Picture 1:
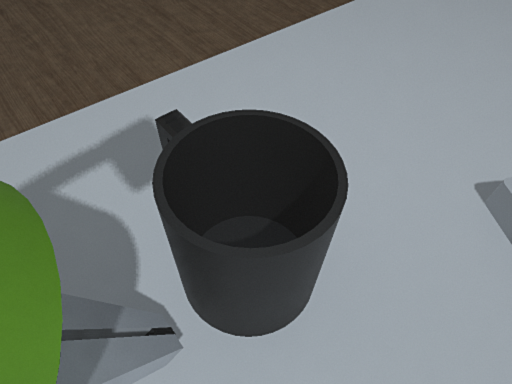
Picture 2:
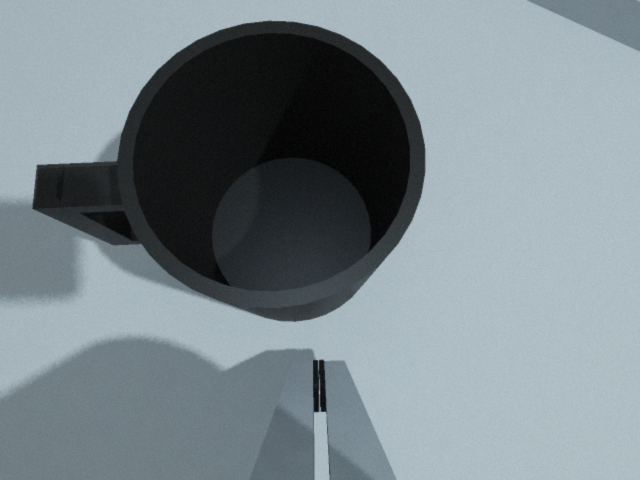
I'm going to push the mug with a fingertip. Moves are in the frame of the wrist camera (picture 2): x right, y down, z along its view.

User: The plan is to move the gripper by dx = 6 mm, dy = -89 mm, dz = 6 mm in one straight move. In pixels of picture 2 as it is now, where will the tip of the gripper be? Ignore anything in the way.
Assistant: (336, 119)

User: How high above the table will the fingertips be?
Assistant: 29 mm

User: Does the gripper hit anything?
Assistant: Yes
